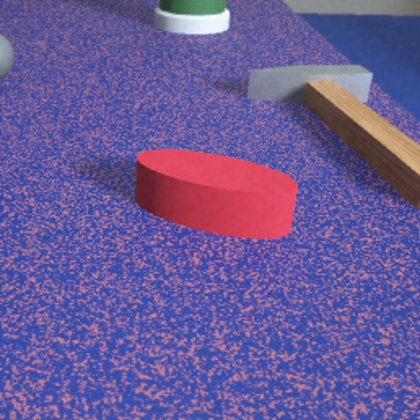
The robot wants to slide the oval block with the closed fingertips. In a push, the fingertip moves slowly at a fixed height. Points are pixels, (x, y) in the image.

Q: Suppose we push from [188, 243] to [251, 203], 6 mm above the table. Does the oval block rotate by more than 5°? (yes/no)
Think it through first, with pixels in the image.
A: In the image, it goes mostly right.
The center of mass is at [211, 191]. Projected to the push's height, it's at [210, 203].
The push's line passes below the center of mass.
Pushing right, below the center of mass, turns it counterclockwise.
Answer: yes
